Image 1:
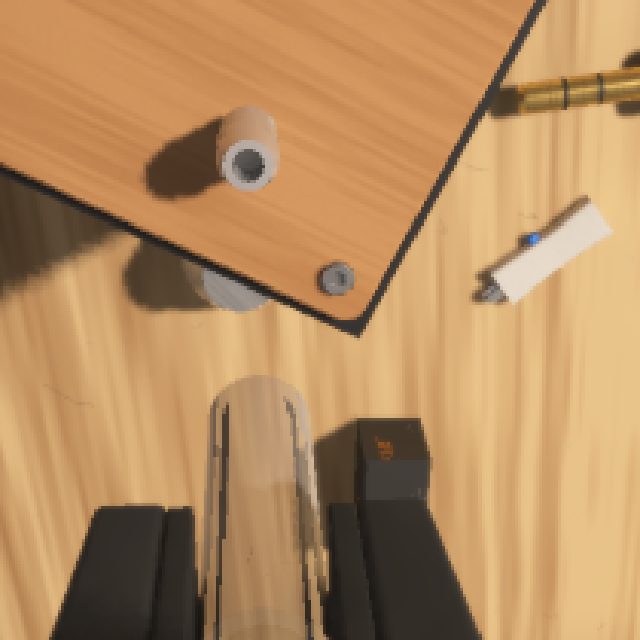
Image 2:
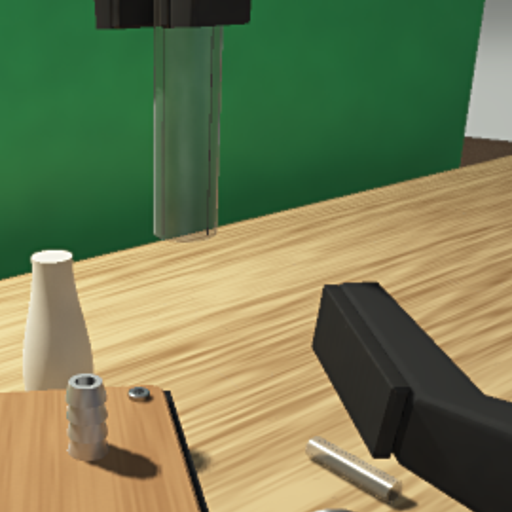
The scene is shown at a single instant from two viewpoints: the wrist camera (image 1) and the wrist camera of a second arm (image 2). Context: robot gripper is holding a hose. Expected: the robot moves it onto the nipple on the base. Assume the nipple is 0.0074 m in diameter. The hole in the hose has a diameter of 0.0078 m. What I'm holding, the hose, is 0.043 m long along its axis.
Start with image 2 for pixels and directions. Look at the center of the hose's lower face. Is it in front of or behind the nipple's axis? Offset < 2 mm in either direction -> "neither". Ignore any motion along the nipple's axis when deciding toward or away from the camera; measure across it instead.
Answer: behind

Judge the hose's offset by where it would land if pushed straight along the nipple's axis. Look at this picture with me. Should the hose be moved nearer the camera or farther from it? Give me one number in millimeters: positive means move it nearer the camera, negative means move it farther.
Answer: +11.9 mm

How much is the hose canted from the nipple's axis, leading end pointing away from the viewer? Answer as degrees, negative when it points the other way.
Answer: 0

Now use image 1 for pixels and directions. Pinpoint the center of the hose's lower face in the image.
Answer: (259,419)

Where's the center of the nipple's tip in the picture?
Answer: (248,165)

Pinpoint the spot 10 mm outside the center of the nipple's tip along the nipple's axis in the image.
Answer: (248,190)

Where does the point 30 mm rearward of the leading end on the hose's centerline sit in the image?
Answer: (262,573)

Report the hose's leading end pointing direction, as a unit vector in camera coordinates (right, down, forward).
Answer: [-0.02, -0.52, 0.85]

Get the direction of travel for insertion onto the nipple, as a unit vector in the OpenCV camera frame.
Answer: [-0.02, -0.52, 0.85]

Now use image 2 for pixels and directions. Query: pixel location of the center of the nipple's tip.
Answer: (85,381)

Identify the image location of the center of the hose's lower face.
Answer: (185,234)

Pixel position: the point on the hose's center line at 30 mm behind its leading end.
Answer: (187,50)

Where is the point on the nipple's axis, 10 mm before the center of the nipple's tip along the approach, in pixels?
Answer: (83,327)

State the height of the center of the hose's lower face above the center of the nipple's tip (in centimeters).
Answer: 2.23 cm

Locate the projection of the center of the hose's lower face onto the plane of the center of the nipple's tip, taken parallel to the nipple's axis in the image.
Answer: (183,350)

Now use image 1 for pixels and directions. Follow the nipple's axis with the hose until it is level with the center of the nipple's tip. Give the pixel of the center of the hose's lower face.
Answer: (257,339)
